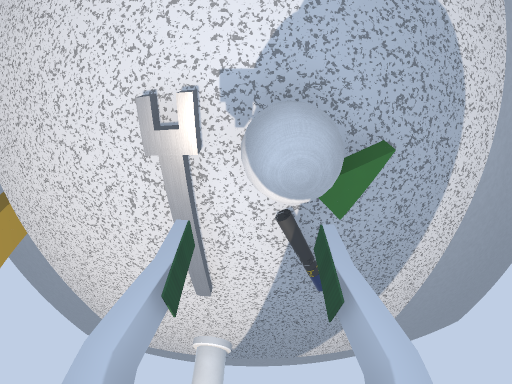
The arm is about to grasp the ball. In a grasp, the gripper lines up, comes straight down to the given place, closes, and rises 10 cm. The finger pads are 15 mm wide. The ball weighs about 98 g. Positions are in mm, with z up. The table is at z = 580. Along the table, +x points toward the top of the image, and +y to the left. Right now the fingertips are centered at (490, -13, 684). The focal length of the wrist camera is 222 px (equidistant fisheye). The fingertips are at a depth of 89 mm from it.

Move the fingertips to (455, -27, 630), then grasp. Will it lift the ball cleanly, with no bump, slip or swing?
No.

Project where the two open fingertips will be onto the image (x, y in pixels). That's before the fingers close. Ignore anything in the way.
(239, 217) and (312, 219)

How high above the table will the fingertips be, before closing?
50 mm
